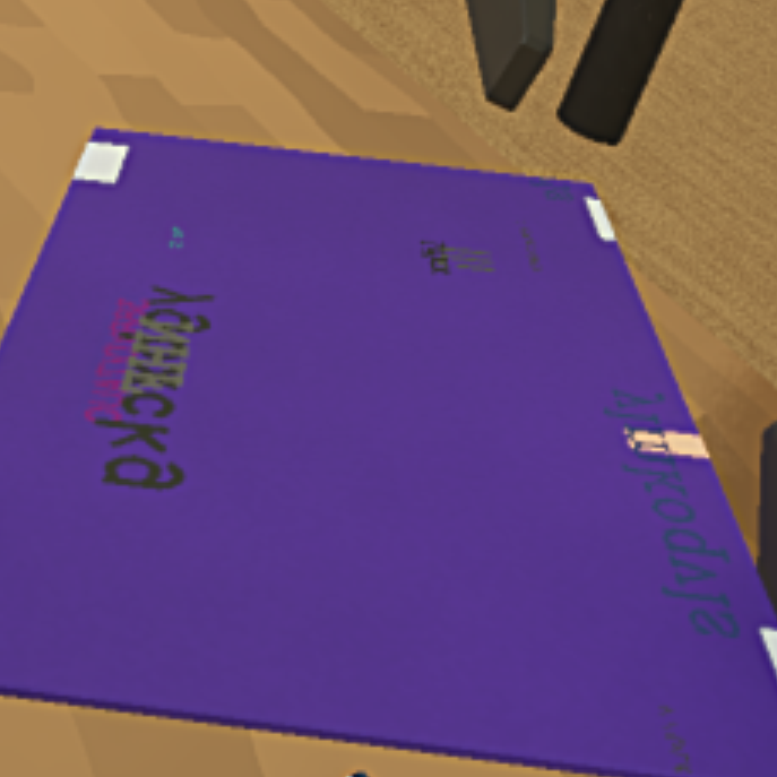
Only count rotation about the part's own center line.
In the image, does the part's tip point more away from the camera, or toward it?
Away
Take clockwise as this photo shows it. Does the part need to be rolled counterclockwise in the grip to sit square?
Yes
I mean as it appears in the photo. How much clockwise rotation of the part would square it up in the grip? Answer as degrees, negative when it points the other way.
-7
